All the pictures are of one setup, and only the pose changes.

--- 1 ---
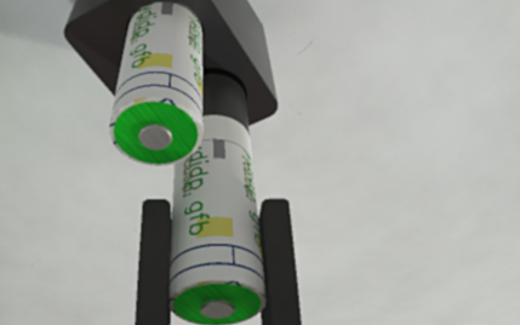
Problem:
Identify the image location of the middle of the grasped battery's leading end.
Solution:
[211, 100]
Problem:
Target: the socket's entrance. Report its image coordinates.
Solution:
[211, 96]
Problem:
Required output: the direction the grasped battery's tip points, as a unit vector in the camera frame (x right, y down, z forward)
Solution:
[0.00, -0.59, 0.81]

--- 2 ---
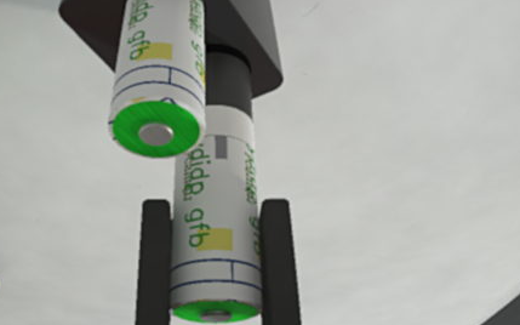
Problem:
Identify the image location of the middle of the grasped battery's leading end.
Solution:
[214, 76]
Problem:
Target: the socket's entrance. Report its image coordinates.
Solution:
[214, 71]
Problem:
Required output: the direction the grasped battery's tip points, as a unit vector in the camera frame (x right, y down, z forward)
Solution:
[0.01, -0.75, 0.66]

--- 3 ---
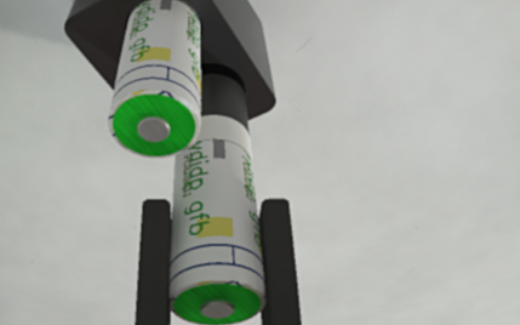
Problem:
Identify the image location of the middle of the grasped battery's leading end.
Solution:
[211, 100]
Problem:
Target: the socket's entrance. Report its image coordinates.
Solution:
[209, 92]
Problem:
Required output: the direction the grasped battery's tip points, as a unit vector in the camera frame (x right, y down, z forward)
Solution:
[0.00, -0.59, 0.81]

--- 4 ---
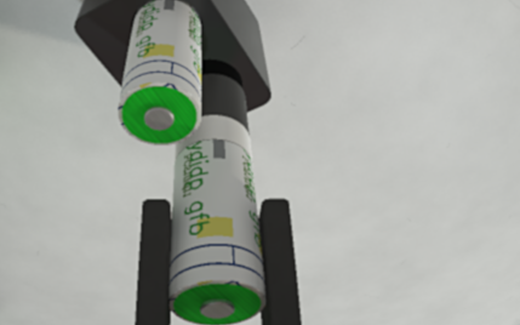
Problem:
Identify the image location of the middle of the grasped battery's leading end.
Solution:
[211, 100]
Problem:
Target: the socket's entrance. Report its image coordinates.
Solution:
[209, 86]
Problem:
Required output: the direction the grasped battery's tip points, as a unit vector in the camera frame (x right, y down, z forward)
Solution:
[0.00, -0.59, 0.81]

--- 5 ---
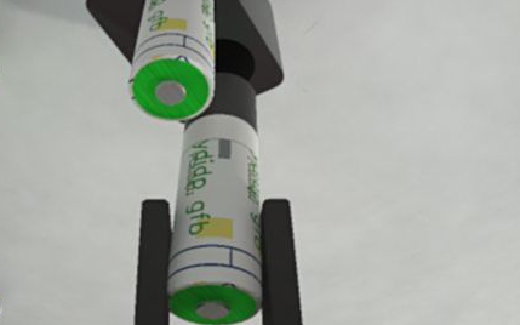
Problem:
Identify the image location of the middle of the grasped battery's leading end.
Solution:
[222, 99]
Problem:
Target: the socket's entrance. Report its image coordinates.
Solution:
[221, 66]
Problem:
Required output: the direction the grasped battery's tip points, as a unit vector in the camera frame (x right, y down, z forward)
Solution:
[0.06, -0.60, 0.80]
